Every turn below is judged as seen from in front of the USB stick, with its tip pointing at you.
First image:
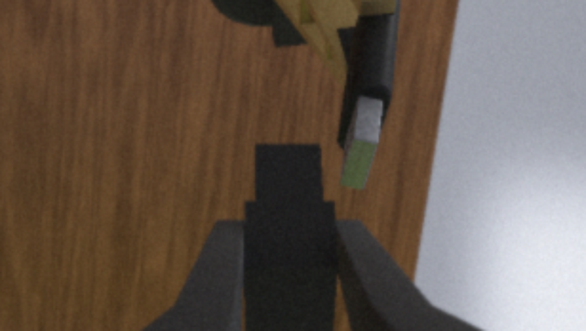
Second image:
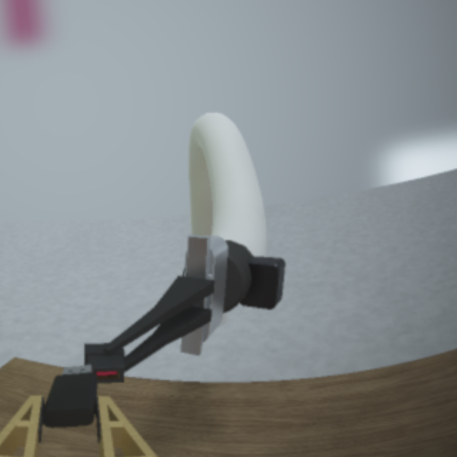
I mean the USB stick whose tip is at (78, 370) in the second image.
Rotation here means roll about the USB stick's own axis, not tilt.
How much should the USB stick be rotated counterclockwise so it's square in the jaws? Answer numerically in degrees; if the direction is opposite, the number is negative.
8.5
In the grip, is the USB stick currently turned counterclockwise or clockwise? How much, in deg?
clockwise, 8.5 degrees
